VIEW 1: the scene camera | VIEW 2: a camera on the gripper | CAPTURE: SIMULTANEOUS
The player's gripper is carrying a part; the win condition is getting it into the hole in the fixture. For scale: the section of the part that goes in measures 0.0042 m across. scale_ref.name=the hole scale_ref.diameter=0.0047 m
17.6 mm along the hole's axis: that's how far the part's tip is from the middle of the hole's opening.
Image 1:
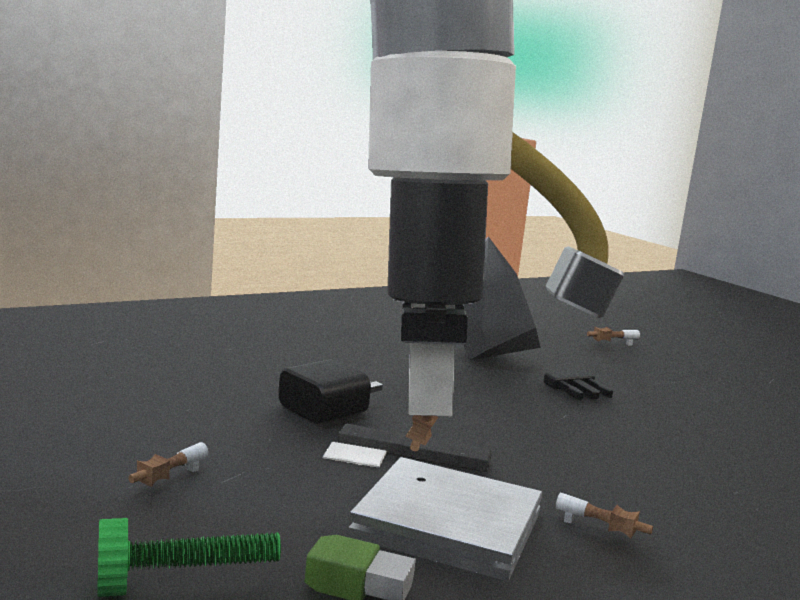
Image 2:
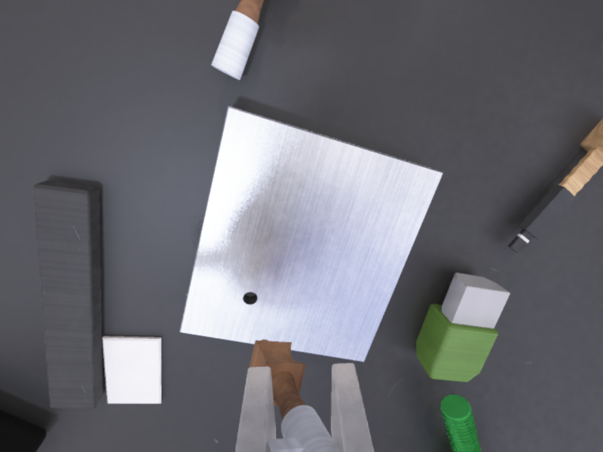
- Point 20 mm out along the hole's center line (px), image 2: [247, 337]
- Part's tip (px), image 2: [263, 345]
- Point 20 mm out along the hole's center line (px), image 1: [425, 441]
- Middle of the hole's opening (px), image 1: [421, 479]
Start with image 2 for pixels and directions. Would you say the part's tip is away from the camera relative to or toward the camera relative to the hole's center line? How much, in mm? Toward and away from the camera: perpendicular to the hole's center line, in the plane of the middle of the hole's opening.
Away, 4.9 mm
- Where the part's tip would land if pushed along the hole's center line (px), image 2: [263, 311]
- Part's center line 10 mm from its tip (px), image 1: [419, 432]
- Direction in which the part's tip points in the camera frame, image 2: [-0.34, -0.12, 0.93]
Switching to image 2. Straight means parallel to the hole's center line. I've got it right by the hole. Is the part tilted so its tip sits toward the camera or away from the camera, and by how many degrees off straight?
Tip away from the camera, 12°
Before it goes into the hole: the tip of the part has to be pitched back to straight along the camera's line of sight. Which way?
Toward the lens
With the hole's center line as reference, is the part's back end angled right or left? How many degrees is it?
Right, 12°
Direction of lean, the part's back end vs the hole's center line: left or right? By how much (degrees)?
Right, 12°
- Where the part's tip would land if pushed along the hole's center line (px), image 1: [410, 481]
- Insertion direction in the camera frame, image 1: [-0.10, 0.96, 0.25]
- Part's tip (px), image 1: [414, 448]
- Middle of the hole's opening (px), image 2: [250, 298]
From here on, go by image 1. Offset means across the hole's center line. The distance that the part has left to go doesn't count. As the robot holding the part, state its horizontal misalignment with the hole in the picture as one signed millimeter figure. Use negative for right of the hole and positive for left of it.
+5.2 mm
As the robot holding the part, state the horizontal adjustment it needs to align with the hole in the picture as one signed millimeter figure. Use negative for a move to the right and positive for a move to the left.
-5.2 mm
